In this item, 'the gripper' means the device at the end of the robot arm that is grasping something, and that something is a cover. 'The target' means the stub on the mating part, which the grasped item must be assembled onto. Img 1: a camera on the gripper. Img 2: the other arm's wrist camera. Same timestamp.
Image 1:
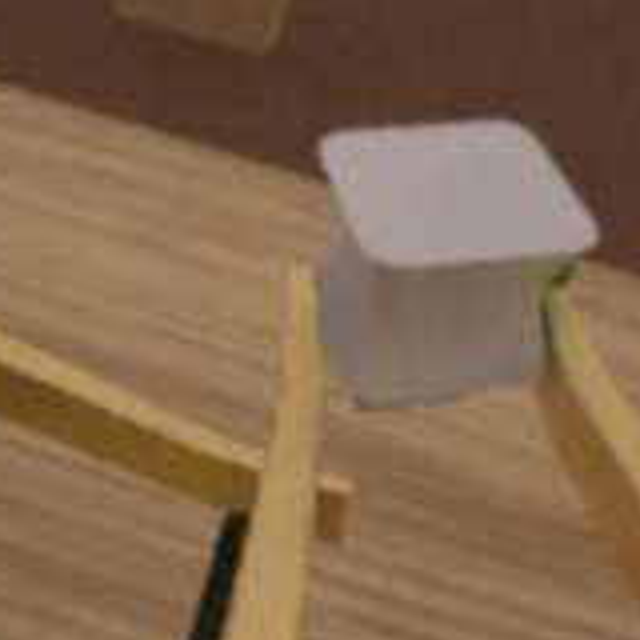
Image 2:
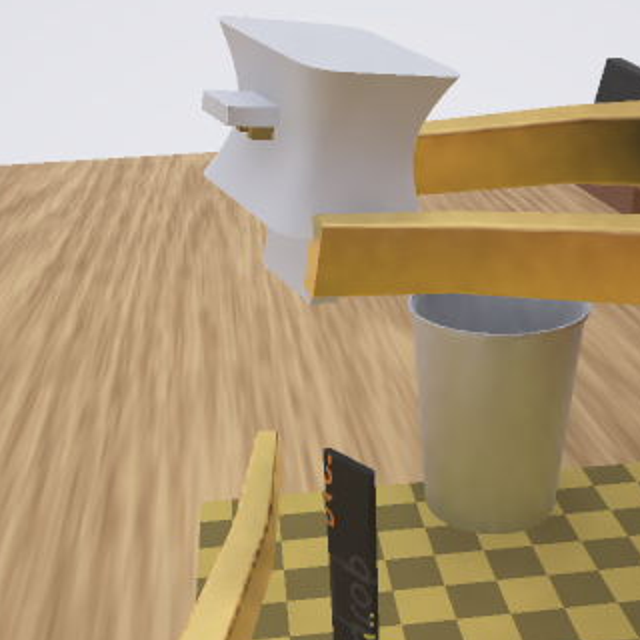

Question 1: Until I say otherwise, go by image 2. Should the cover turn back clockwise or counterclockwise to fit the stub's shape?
counterclockwise
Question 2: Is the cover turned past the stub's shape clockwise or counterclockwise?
clockwise
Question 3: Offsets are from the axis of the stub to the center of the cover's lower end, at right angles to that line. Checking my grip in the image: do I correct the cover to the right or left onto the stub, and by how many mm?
Right, 7.0 mm
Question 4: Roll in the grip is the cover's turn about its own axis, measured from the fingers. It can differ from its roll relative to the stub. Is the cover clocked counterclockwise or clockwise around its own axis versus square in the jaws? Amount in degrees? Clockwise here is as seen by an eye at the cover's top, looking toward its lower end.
counterclockwise, 10.2°
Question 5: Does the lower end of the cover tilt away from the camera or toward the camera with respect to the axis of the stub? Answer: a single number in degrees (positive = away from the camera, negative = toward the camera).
+5.6
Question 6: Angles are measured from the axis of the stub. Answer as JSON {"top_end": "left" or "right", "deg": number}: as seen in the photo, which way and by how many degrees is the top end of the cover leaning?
{"top_end": "right", "deg": 12.1}
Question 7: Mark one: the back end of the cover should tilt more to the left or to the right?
left
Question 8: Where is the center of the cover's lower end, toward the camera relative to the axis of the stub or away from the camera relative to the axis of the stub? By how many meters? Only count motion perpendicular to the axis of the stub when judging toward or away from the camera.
away, 0.0153 m
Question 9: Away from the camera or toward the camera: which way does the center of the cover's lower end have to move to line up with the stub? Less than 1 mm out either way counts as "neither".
toward
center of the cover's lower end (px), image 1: [406, 394]
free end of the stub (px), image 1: [260, 514]
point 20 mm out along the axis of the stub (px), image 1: [289, 420]
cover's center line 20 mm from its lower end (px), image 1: [428, 298]
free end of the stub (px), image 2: [348, 460]
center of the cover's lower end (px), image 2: [299, 283]
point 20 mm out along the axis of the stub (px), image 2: [344, 355]
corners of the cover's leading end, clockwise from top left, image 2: [261, 264], [289, 262], [339, 303], [310, 306]
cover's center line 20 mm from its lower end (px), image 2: [317, 172]
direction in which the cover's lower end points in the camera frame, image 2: [-0.18, 0.82, 0.54]
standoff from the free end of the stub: 0.0277 m
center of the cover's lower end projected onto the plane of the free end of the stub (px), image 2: [308, 423]
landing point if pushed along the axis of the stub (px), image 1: [358, 524]
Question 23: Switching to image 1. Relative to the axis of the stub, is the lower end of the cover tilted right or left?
right
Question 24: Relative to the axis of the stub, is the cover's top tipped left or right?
left
